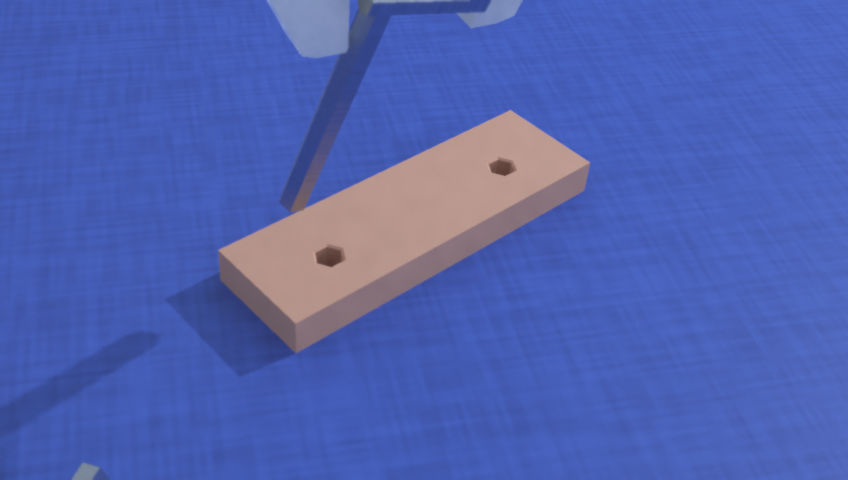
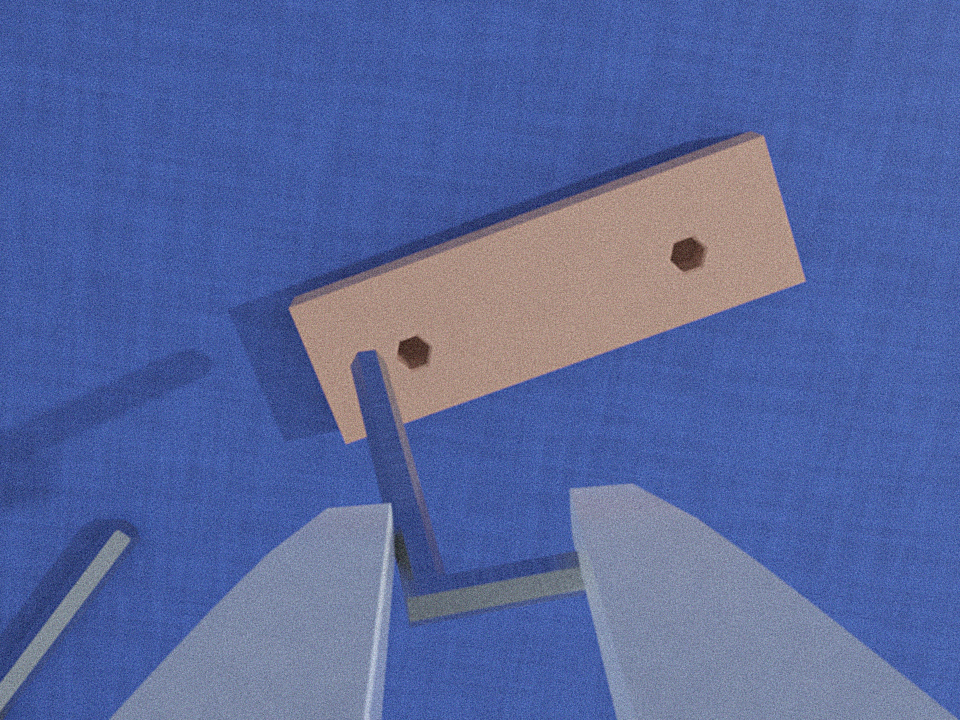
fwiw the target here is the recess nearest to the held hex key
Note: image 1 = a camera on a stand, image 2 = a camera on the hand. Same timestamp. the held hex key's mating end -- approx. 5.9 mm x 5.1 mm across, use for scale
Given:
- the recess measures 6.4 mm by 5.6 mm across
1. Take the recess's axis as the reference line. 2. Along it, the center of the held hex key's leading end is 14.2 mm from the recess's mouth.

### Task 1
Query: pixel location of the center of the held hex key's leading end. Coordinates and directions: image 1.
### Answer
(292, 202)
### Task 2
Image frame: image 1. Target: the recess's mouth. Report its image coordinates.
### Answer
(329, 255)
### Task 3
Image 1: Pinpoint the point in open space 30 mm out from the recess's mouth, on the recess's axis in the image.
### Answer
(331, 139)
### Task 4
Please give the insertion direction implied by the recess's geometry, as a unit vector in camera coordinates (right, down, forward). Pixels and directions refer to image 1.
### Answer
[-0.07, 0.75, 0.66]
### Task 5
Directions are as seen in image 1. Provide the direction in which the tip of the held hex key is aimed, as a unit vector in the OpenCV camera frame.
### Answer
[-0.35, 0.56, 0.75]
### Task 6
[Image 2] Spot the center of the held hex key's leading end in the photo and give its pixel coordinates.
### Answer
(367, 362)
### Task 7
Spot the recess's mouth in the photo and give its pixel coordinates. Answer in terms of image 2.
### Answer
(413, 353)
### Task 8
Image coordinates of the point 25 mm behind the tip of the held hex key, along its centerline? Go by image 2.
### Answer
(390, 452)
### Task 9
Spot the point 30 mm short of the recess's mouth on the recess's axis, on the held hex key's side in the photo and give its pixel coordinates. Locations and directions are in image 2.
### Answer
(408, 406)
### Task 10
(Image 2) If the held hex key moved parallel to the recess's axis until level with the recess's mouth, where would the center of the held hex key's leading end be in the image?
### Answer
(372, 340)
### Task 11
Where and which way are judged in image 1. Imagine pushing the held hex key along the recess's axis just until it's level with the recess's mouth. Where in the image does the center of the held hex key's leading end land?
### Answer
(292, 254)
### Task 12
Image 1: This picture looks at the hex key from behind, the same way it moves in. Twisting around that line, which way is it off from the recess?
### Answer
Clockwise.
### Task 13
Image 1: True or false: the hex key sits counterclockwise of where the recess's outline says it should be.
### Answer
False.
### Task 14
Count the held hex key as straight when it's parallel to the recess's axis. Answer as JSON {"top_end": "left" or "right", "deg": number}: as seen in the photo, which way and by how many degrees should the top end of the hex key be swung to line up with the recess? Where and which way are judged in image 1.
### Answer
{"top_end": "left", "deg": 15}
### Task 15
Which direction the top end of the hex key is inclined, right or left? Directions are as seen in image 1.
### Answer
It is inclined to the right.
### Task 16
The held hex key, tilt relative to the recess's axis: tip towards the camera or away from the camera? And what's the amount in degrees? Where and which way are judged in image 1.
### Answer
Away, 13°
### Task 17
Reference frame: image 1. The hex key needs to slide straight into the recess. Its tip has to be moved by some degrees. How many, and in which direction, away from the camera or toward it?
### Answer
13 degrees, toward the camera.
